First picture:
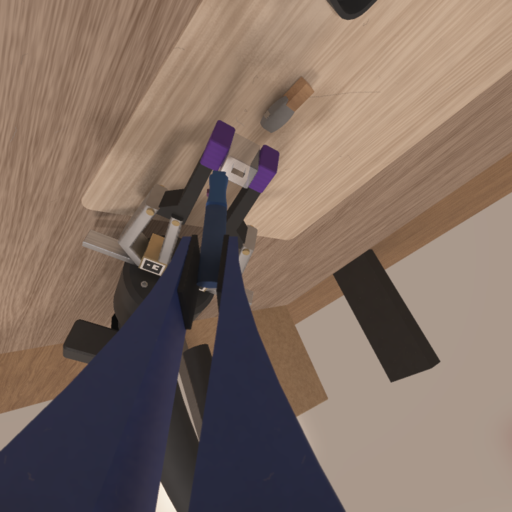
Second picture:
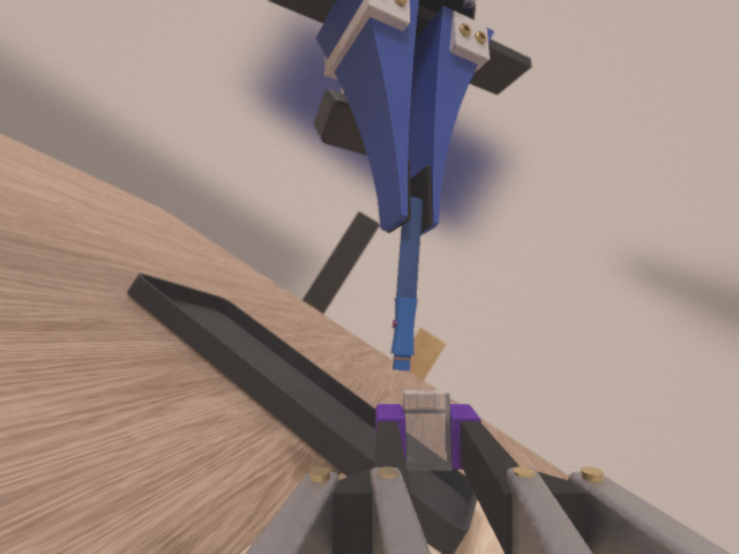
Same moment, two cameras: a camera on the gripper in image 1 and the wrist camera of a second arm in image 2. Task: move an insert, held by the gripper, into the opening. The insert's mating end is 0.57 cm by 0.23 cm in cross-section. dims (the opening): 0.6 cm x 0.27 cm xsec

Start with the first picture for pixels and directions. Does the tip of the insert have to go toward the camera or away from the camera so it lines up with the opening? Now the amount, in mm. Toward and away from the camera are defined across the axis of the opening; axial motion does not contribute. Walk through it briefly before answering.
The first picture: tip at (219, 173), opening at (238, 172)
The second picture: tip at (401, 370), opening at (425, 391)
Let g be the gap along the axis, d the offset away from the first picture's camera, and s the offset to the right in the first picture
s ≈ -8.0 mm
In the first picture it looks 1.7 mm out along the axis: 0.5 g + 0.87 d + 0.05 s = 1.7
In the second picture it looks 7.1 mm out along the axis: 1.0 g - 0.07 d + 0.03 s = 7.1
Solving: g = 7.2 mm, d = -1.7 mm
Final answer: Away, 1.7 mm
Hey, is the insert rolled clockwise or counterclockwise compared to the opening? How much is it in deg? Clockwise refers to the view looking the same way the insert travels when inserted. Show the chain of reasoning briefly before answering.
Across its tip, its midline runs from (212, 172) to (225, 174)
Matched to the opening, that would run from (213, 170) to (225, 175)
So it's rolled about 19° counterclockwise
Final answer: Counterclockwise, 19°
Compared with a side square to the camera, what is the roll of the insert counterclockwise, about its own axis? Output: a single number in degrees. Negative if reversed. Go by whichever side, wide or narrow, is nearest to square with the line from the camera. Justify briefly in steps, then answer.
Across its tip, its midline runs from (212, 172) to (225, 174)
Square to the camera, that would run from (212, 172) to (225, 174)
So it's rolled about 0°
Final answer: 0
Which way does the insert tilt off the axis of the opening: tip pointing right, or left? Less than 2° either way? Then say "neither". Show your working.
Tip at (219, 173)
50 mm back along its center line: (212, 254)
If it were straight, that would be at (198, 252)
The difference has a component of 14.2 px right
At about 3.18 px/mm, that's 14.2 / 3.18 = 4.5 mm
Its rear end leans asin(4.5 / 50) = 5° that way, so its tip points left
Final answer: Left
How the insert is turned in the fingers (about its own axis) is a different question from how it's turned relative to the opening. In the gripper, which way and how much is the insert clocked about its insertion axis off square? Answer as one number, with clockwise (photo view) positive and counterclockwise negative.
9°
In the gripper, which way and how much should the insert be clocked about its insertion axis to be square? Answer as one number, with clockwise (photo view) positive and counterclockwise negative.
-9°
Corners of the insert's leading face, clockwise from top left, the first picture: (212, 170), (226, 171), (225, 176), (212, 174)
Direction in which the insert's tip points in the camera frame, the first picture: [-0.04, -0.70, 0.71]
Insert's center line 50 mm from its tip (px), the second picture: (410, 231)
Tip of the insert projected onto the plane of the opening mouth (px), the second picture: (401, 391)
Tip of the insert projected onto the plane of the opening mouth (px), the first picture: (221, 165)
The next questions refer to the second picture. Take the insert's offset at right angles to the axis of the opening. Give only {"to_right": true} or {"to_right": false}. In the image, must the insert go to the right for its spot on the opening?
{"to_right": true}
